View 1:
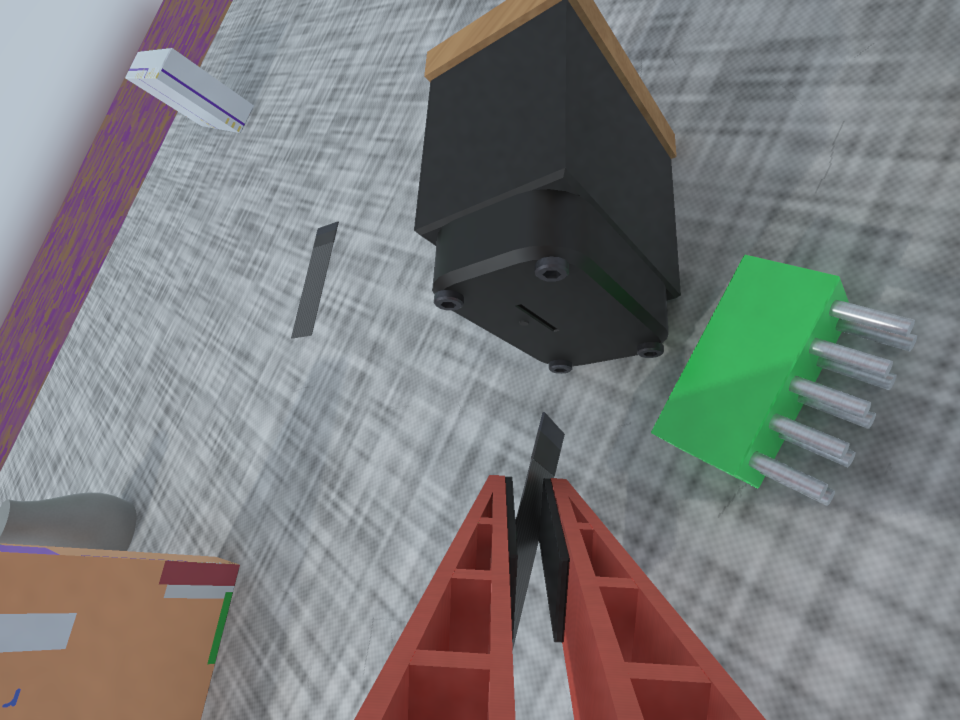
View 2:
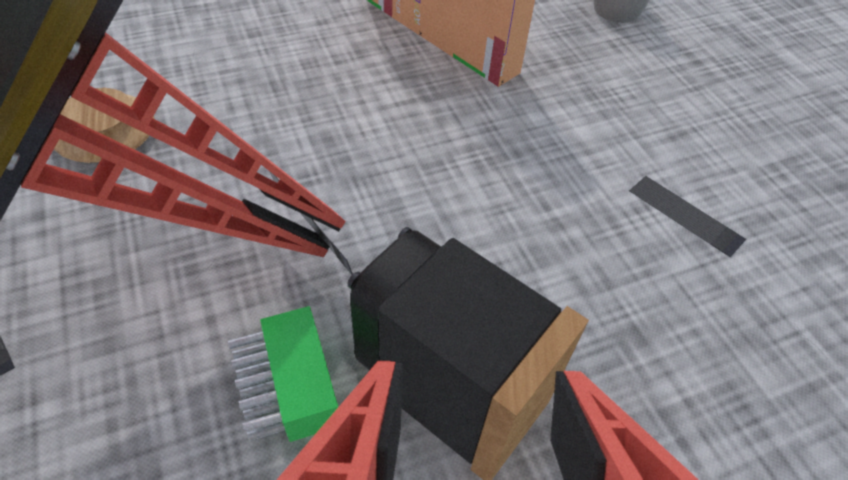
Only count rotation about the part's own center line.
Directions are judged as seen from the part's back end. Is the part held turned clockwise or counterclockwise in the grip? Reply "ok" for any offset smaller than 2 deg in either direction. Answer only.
Counterclockwise

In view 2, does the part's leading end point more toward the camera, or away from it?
Toward

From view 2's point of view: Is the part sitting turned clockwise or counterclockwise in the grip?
Clockwise

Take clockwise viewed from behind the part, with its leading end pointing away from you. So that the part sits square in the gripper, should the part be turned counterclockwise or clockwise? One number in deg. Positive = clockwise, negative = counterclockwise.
24
